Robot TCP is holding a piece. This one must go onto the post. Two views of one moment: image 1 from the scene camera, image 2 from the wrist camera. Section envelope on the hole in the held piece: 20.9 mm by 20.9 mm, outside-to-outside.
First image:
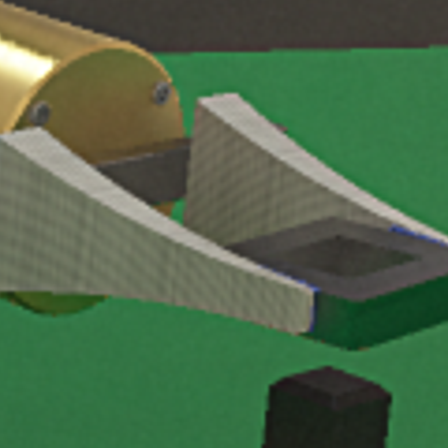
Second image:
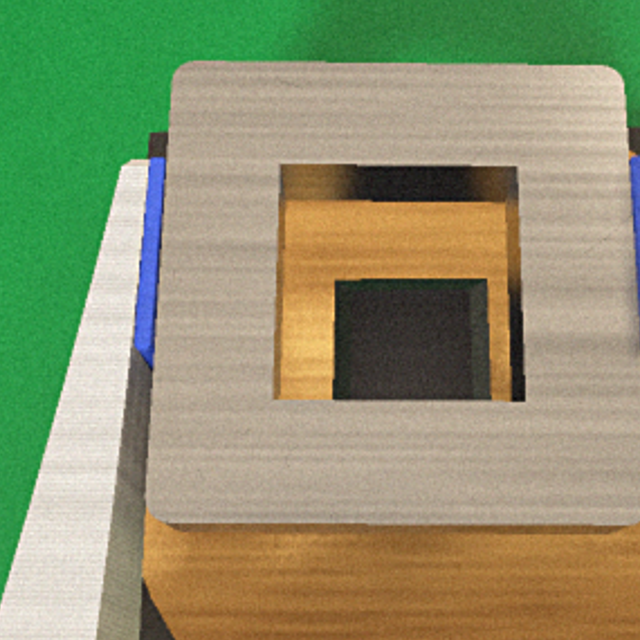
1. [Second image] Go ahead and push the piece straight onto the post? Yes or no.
No. Swing the piece's back end 2.7° left and 3.4° to the far side, pivoting on its bottom. Then guide it straight on.
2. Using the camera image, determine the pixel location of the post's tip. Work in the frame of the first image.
(331, 380)
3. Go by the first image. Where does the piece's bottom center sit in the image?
(343, 306)
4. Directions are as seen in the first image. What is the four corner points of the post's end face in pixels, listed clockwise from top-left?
(285, 376), (328, 365), (378, 383), (335, 395)
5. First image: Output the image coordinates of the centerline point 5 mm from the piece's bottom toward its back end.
(344, 280)
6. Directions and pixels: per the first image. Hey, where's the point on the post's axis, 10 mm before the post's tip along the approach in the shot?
(337, 328)
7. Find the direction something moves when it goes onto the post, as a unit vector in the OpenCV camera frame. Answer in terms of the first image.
[-0.12, 0.98, 0.13]
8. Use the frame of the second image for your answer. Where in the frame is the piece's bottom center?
(395, 307)
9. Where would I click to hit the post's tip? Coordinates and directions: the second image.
(411, 346)
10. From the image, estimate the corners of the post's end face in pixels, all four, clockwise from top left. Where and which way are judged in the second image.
(352, 290), (470, 289), (472, 405), (350, 406)
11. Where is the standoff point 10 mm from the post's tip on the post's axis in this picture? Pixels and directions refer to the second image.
(410, 317)
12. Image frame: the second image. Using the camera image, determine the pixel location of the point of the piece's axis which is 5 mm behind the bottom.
(397, 293)
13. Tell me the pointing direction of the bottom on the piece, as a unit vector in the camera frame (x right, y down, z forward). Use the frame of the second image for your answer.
[-0.02, 0.32, 0.95]
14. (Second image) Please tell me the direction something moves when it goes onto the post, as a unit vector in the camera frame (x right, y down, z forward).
[0.03, 0.37, 0.93]
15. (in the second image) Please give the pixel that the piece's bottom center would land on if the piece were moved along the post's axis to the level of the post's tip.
(398, 350)
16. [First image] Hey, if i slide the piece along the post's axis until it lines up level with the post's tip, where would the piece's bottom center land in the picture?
(334, 378)
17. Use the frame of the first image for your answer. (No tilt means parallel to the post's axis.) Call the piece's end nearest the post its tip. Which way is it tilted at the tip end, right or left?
right
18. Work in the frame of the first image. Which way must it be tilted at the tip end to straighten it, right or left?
left
